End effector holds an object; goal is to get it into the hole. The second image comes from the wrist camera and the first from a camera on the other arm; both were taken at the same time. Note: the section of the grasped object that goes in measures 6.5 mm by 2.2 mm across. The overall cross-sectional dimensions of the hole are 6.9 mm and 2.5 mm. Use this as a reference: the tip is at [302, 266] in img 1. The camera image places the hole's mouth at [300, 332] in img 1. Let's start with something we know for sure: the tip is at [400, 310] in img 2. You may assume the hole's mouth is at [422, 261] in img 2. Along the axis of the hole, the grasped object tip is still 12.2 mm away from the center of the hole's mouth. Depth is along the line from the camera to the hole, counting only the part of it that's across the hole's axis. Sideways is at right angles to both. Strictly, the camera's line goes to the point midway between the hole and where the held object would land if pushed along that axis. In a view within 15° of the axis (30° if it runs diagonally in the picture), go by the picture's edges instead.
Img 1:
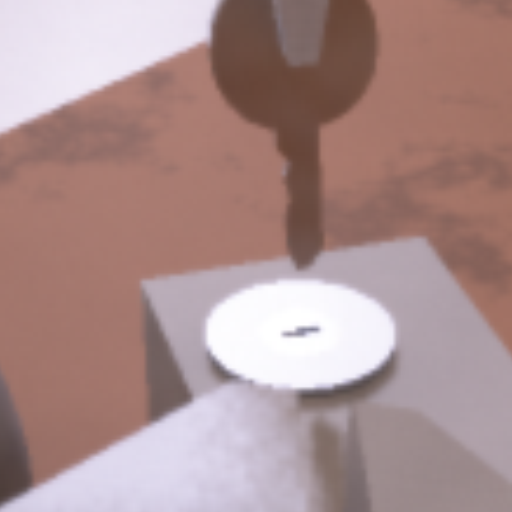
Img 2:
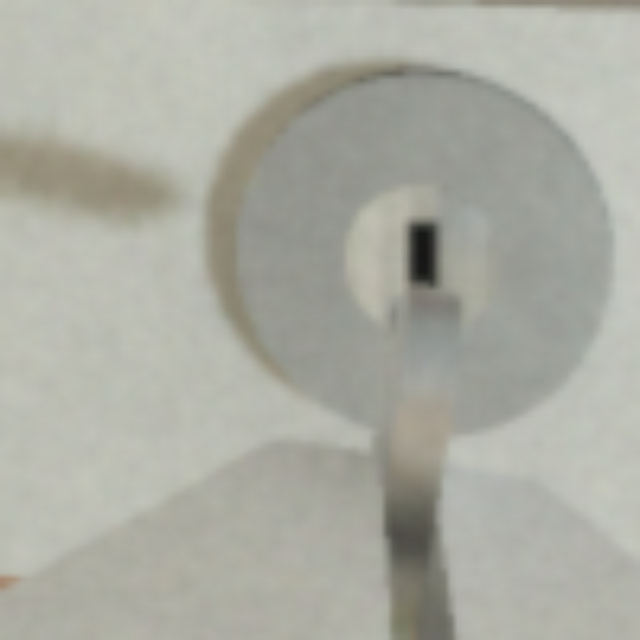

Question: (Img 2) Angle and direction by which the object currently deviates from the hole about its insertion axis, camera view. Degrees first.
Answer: 9° clockwise

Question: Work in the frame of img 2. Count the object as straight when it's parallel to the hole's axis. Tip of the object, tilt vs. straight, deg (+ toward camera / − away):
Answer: -3°

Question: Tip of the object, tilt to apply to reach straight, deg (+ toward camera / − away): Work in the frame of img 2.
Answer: 3°
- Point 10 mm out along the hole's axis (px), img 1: [301, 278]
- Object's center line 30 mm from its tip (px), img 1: [294, 75]
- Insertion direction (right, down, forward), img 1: [-0.02, 0.80, 0.59]
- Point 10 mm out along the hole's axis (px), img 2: [404, 300]
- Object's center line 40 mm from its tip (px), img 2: [400, 519]
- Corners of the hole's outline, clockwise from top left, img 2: [407, 219], [438, 221], [436, 303], [406, 301]
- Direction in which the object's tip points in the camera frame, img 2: [0.00, -0.38, 0.93]
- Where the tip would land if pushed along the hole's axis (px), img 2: [422, 262]
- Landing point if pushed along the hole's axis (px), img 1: [301, 332]
